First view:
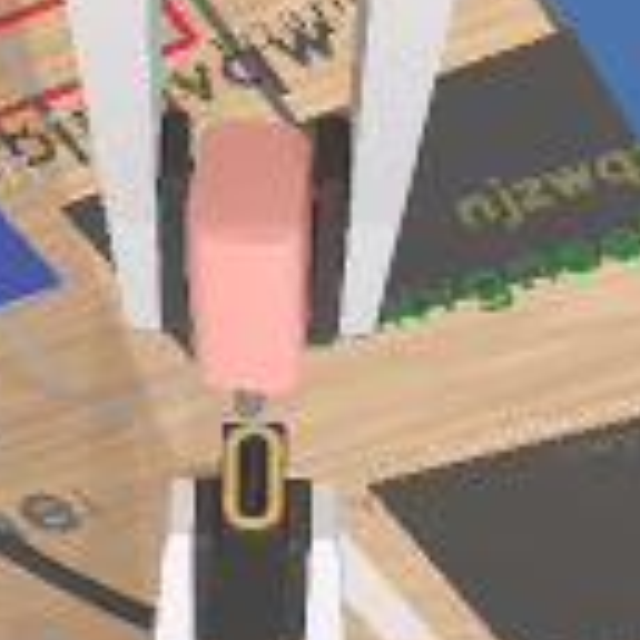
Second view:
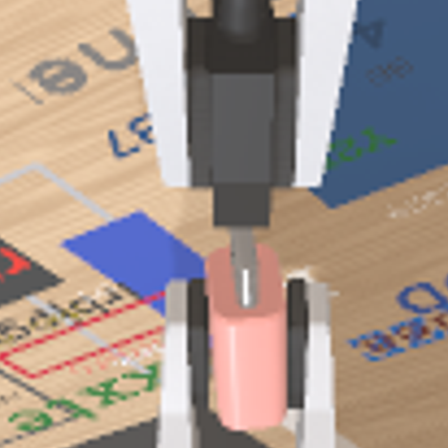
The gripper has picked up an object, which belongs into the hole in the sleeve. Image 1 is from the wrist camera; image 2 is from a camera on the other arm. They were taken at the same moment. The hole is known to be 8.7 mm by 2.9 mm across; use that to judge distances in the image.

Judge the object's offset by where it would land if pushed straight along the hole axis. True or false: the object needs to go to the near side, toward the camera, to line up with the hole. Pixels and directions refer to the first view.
True

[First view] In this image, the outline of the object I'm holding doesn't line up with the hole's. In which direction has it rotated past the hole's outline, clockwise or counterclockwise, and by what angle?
Clockwise, 7°.

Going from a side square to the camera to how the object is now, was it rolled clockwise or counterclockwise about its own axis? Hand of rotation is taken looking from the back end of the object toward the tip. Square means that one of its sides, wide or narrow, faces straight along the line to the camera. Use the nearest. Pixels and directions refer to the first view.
Clockwise

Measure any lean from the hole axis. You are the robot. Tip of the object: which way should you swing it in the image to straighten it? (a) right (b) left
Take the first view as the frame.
b

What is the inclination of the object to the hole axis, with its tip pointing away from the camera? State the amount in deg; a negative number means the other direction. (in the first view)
5

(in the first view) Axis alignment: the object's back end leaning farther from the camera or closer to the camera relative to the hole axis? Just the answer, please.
Closer

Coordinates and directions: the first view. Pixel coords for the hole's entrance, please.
[253, 475]

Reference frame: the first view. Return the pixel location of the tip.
[254, 377]

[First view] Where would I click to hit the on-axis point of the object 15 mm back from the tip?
[251, 278]

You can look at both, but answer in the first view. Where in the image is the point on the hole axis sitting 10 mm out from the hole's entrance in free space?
[255, 410]

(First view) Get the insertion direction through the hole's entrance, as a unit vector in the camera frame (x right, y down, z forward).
[0.03, 0.64, 0.77]

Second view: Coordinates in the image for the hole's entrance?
[241, 184]

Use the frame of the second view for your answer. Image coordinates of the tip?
[243, 240]

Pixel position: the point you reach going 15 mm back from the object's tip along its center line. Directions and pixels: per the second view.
[247, 324]

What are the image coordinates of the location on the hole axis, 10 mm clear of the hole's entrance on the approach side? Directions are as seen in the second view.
[241, 240]

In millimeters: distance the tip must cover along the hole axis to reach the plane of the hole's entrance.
12.3 mm

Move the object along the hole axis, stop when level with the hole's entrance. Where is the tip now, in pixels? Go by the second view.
[243, 171]

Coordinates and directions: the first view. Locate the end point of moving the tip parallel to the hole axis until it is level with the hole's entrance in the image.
[251, 459]

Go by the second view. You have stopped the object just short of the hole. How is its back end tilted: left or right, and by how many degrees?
Right, 2°
